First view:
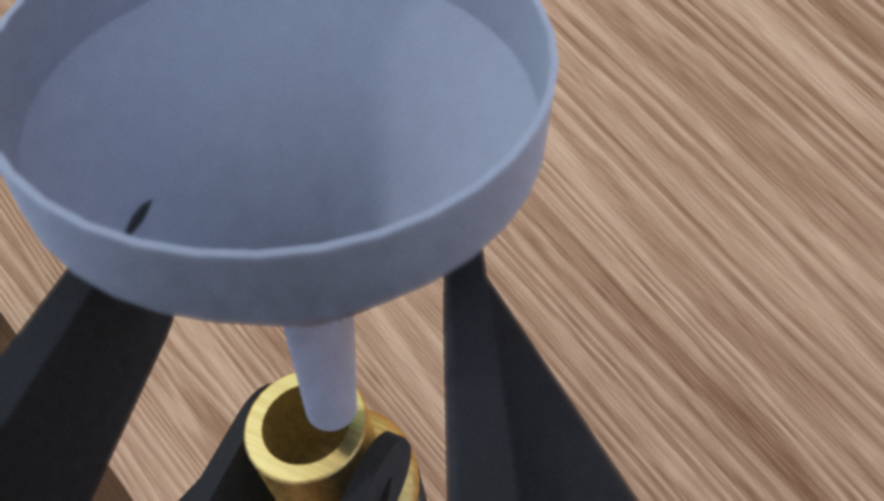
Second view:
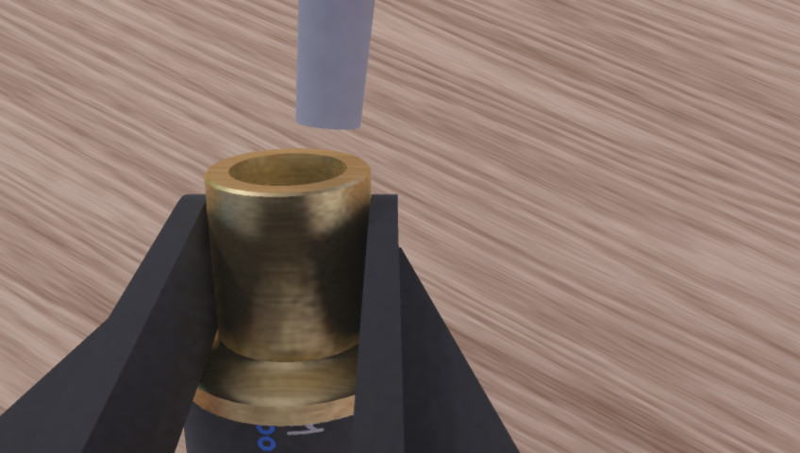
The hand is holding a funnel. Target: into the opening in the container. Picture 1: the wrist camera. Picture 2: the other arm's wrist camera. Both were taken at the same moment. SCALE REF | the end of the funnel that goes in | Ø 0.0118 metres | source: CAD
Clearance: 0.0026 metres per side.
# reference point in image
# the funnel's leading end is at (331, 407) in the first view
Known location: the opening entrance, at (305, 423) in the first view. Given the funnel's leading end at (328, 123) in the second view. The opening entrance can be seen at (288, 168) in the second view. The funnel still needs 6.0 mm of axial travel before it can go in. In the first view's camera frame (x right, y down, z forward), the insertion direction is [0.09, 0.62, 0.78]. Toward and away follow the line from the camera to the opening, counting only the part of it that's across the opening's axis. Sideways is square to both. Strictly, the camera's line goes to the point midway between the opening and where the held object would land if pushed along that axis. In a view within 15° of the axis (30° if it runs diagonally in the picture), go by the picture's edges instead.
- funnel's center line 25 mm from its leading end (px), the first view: (320, 331)
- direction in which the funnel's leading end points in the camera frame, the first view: [-0.03, 0.65, 0.76]
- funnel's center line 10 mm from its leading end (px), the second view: (333, 53)
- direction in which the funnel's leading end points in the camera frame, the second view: [-0.10, 0.96, 0.27]
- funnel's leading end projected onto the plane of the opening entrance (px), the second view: (329, 163)
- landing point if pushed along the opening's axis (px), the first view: (337, 422)
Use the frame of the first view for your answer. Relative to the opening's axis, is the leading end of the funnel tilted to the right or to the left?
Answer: left
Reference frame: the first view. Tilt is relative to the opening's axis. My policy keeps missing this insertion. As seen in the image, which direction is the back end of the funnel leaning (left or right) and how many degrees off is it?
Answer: Right, 6.8 degrees
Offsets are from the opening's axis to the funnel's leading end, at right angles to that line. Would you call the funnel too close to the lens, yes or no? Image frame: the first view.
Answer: Yes
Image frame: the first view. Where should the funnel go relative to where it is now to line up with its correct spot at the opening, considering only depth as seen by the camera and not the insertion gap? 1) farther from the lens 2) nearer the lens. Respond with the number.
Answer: 1
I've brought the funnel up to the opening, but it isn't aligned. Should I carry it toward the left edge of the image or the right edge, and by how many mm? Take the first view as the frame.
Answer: The left edge, 5.5 mm
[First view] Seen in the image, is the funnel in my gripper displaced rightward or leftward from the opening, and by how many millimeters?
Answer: Rightward, 5.5 mm
